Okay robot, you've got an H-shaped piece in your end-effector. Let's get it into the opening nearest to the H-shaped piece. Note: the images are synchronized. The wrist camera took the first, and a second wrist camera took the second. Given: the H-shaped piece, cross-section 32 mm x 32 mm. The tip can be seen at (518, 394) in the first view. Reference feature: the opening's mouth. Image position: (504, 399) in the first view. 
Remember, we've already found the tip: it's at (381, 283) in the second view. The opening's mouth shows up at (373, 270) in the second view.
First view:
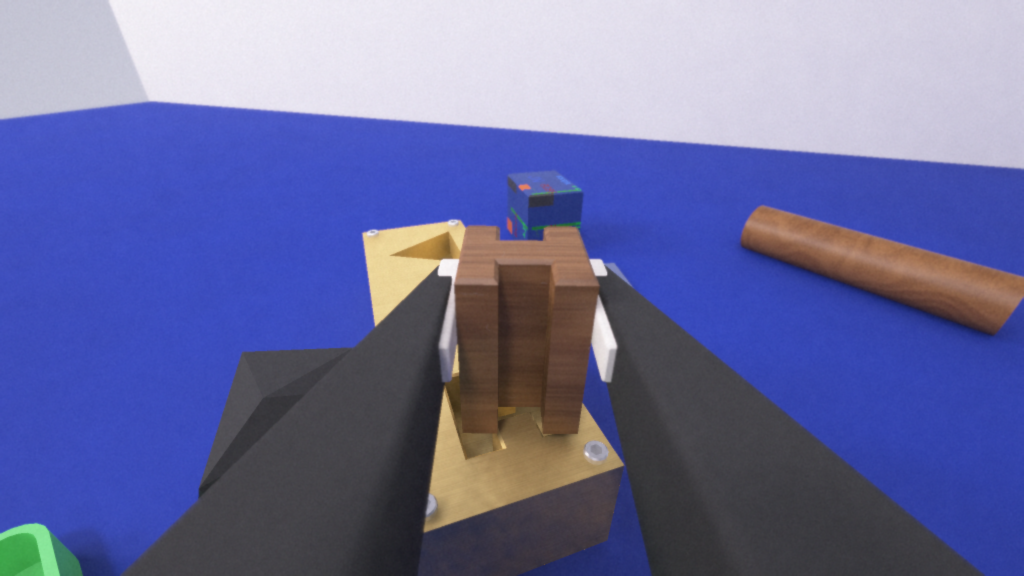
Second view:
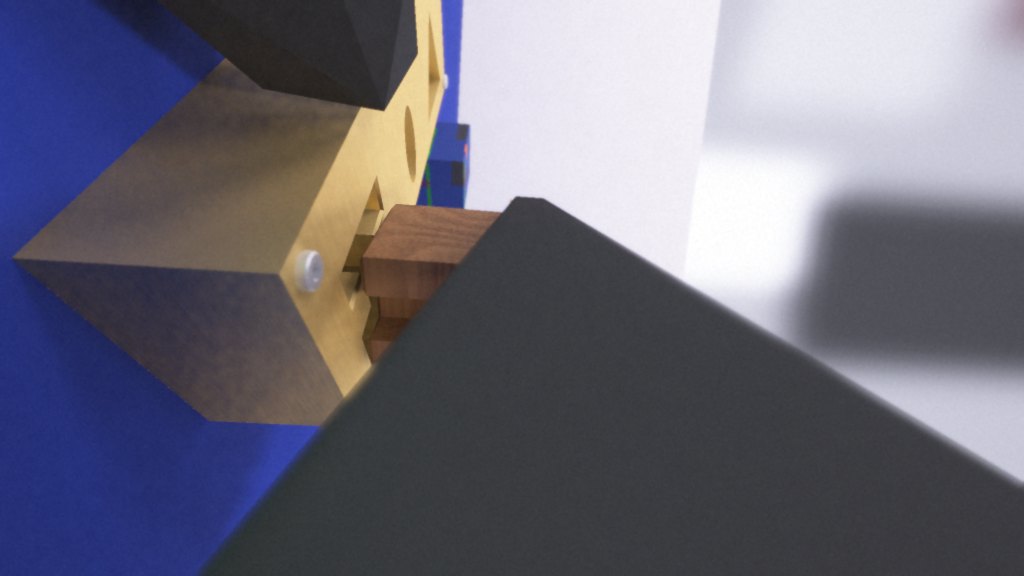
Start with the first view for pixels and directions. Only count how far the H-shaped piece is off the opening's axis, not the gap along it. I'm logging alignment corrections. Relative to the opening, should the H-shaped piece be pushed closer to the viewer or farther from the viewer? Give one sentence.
It should be pushed closer to the viewer.

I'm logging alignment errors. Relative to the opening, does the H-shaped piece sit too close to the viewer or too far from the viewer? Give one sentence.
It sits too far from the viewer.

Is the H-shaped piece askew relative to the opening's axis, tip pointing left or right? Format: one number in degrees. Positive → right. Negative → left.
-1

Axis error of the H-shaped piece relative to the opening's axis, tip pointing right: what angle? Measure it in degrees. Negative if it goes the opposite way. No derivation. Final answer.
-1

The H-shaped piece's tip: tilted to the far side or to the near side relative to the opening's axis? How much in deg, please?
0°

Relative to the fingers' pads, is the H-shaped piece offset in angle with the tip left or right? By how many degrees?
1° left

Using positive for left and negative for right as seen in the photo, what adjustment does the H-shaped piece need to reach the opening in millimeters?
+4.3 mm

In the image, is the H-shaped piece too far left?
No

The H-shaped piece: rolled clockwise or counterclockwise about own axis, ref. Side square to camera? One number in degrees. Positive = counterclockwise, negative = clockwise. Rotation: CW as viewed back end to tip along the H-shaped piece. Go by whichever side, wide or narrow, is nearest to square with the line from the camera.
+3

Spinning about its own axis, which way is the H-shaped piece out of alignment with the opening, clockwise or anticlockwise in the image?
It's out clockwise.

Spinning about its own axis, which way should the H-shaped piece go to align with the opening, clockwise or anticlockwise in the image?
It should go anticlockwise.

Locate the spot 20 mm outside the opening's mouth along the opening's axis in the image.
(504, 349)

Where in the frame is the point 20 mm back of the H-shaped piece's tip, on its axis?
(520, 343)

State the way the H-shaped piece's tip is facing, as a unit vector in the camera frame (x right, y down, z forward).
[-0.01, 0.86, 0.51]

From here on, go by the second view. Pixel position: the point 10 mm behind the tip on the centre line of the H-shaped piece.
(420, 285)

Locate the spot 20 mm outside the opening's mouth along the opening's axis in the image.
(452, 275)

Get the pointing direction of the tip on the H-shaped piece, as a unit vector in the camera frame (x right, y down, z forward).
[-1.00, -0.07, -0.05]

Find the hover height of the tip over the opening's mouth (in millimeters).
1.4

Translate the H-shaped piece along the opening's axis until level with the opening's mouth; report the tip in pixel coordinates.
(376, 282)

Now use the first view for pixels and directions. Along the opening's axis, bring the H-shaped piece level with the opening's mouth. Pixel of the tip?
(518, 397)

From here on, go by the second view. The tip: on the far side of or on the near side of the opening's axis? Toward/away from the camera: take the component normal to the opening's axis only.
Far side
